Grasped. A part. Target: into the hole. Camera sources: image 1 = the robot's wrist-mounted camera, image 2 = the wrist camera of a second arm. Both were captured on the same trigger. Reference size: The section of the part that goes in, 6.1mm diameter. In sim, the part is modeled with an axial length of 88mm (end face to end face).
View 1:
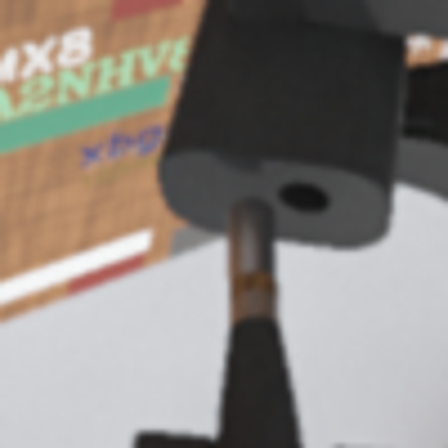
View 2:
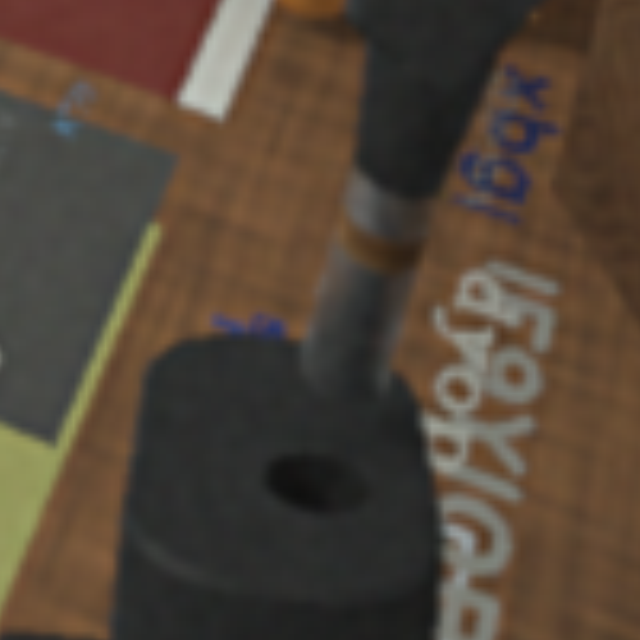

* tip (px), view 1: (250, 213)
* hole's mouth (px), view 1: (304, 198)
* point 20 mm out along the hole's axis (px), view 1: (276, 364)
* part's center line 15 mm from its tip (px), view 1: (254, 328)
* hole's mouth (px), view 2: (316, 482)
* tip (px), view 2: (342, 374)
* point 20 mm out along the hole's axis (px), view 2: (345, 157)
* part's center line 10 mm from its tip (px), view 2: (378, 243)
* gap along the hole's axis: 3.8 mm
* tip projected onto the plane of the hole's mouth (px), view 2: (337, 433)
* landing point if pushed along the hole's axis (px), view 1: (256, 185)

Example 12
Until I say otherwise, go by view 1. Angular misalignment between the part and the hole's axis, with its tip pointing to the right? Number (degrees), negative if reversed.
-12

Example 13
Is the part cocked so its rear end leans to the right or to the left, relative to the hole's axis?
right

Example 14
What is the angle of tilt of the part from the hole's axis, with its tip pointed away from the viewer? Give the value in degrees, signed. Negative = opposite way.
11
